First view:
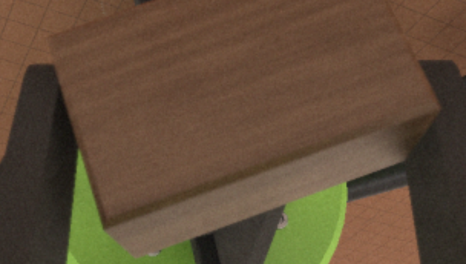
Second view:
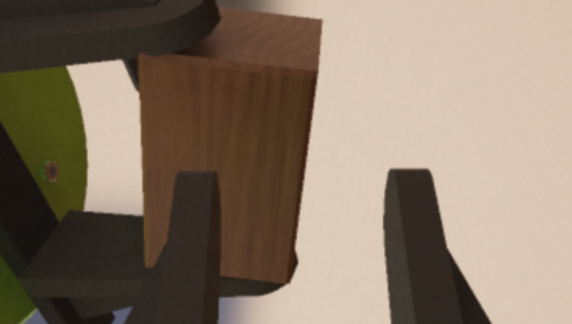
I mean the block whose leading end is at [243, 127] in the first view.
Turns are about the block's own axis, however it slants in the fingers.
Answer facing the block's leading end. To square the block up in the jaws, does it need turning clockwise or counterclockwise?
counterclockwise
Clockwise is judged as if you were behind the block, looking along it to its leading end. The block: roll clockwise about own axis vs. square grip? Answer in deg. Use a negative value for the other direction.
-18.9
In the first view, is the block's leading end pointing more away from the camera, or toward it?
away
